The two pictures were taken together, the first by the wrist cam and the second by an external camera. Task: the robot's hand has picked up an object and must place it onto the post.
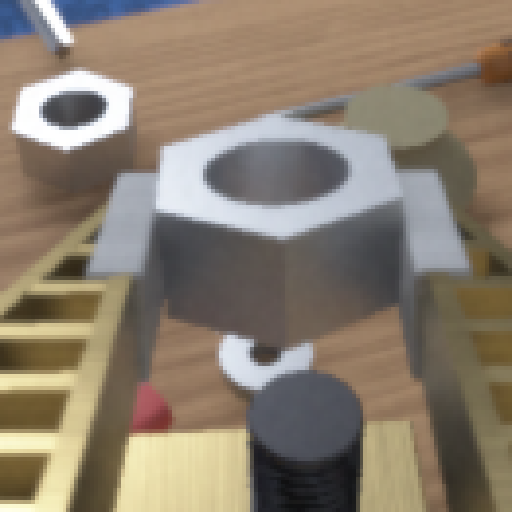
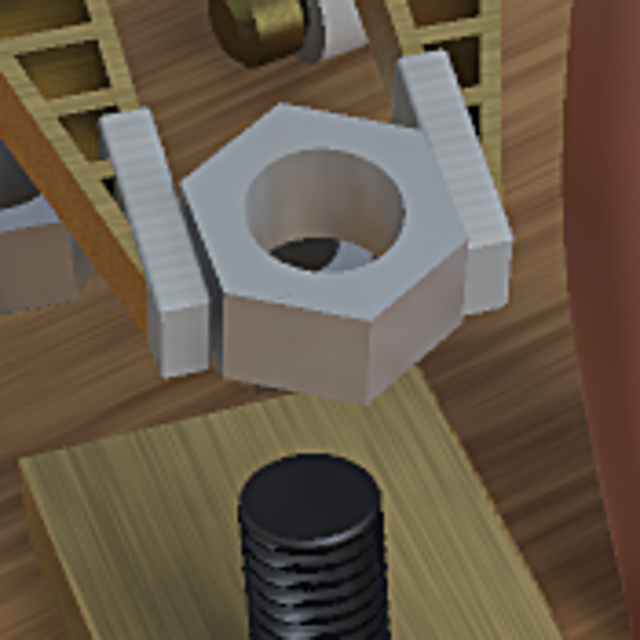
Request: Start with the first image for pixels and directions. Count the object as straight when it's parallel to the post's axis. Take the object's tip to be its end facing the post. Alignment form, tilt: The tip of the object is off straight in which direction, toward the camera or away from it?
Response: The tip is off straight by 13° toward the camera.
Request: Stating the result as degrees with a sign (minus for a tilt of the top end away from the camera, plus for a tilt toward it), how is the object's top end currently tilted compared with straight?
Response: -13°
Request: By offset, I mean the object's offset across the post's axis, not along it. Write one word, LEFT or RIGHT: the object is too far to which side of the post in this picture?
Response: LEFT
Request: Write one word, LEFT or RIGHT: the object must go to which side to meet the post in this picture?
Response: RIGHT
